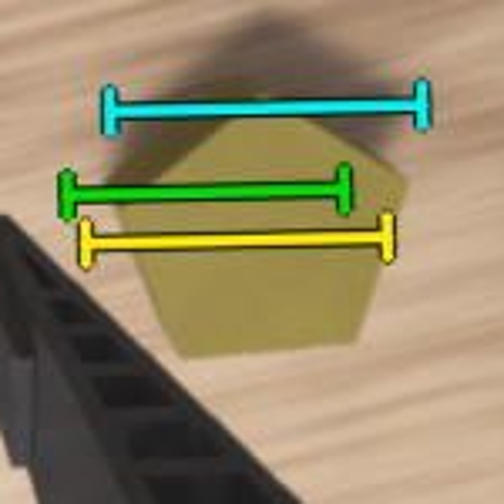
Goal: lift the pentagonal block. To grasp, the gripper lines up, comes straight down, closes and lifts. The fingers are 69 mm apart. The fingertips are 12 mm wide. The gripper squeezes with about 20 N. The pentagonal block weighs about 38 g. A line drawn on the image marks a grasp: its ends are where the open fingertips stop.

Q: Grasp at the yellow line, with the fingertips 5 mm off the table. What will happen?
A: It's held firmly, and lifts cleanly.
